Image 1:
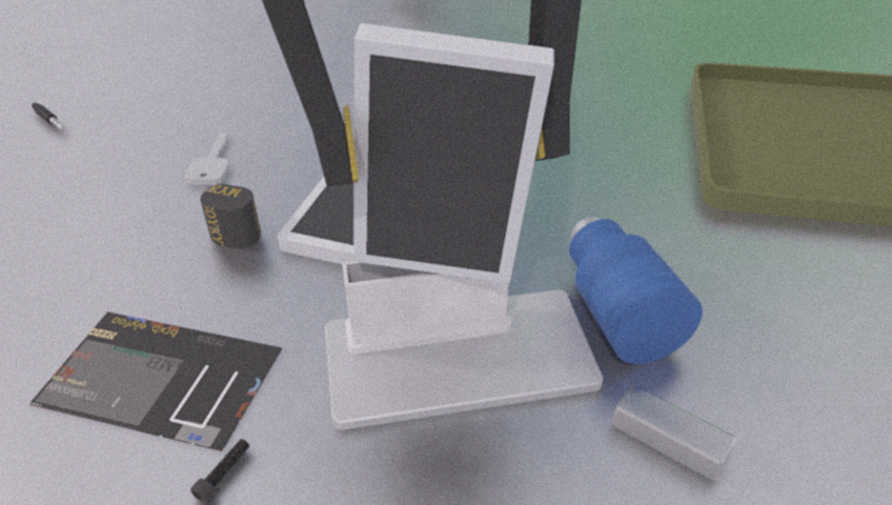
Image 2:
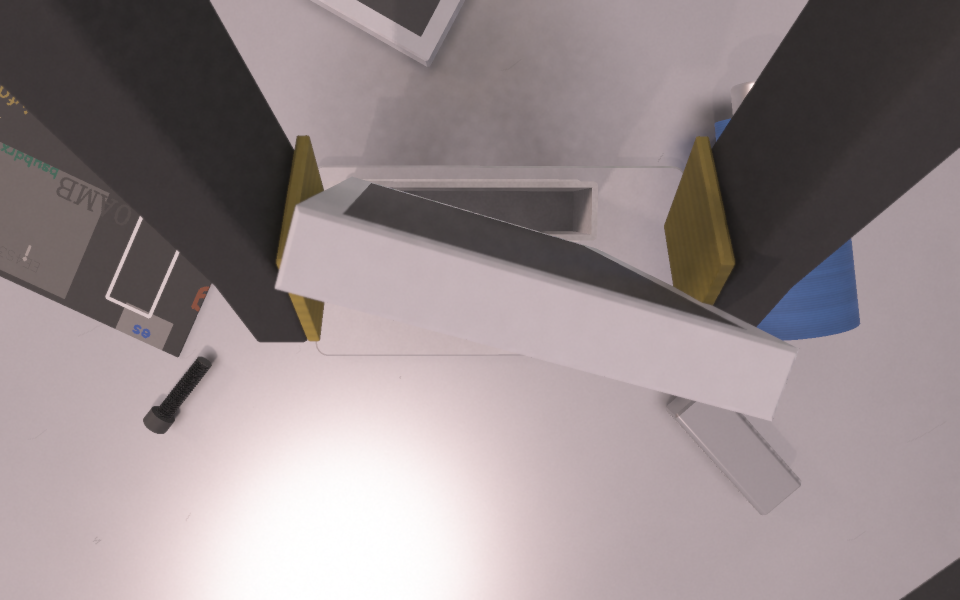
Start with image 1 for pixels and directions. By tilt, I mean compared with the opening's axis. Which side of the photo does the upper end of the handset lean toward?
The right.
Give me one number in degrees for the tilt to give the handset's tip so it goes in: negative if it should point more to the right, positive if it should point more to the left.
-6°
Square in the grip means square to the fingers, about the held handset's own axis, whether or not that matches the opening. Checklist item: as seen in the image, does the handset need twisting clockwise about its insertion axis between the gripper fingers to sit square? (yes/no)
No
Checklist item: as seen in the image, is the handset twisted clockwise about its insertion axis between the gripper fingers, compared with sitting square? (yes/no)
Yes
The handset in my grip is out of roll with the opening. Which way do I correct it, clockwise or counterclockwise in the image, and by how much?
Counterclockwise, by 16°.
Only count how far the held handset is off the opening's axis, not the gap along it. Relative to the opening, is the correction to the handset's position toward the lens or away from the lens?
Away from the lens
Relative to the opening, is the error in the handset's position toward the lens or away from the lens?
Toward the lens
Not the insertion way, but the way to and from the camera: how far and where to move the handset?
4.7 mm farther from the camera
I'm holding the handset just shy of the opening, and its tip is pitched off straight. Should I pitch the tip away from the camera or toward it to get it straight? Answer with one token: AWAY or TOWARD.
TOWARD
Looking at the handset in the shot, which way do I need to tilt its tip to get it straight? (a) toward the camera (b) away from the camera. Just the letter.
a
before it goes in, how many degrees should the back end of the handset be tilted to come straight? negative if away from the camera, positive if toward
-4°
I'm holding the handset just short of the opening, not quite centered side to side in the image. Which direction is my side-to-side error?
Rightward.
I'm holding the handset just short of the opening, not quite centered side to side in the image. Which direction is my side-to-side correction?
Leftward.
